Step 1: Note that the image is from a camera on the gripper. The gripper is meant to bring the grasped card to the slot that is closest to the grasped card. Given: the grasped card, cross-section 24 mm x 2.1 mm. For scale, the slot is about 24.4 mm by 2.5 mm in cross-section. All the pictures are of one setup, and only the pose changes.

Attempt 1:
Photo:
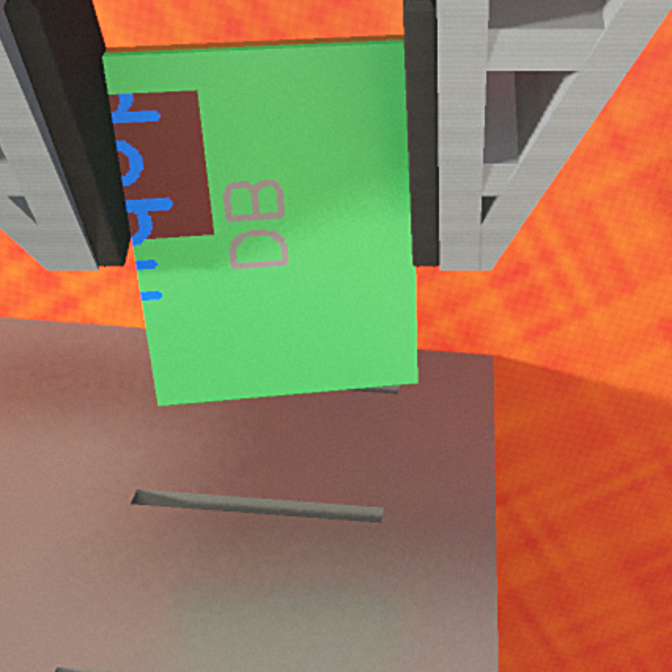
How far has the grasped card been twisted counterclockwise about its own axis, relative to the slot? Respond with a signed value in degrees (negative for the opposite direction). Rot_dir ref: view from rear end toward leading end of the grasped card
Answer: 11

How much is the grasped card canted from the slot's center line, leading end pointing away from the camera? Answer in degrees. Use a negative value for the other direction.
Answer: 0

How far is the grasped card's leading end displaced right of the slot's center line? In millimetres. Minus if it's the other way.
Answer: 3.1

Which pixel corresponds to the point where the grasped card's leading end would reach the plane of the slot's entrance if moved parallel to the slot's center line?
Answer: (289, 497)

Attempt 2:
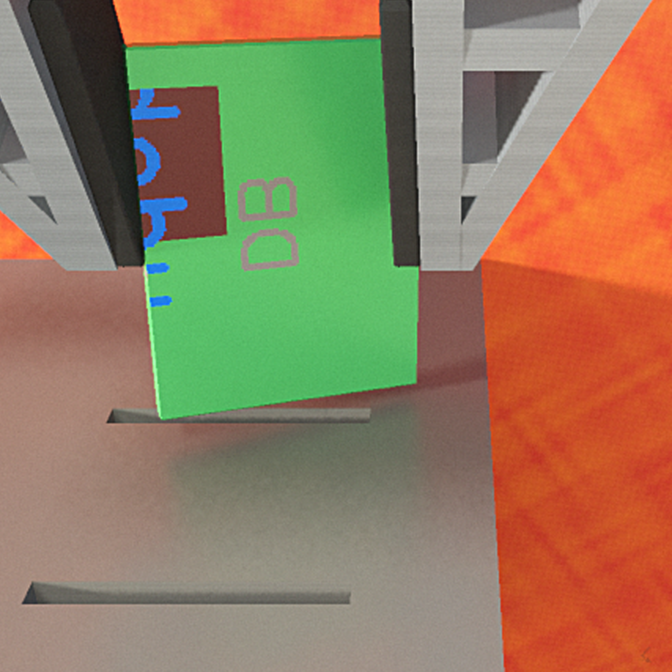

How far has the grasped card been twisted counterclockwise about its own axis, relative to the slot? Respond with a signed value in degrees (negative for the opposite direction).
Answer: 21

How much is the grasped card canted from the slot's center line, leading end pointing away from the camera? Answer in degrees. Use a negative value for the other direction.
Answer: -5

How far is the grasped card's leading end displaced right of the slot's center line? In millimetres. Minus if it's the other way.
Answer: 4.9

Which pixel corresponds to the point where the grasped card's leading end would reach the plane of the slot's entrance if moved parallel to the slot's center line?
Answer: (292, 415)
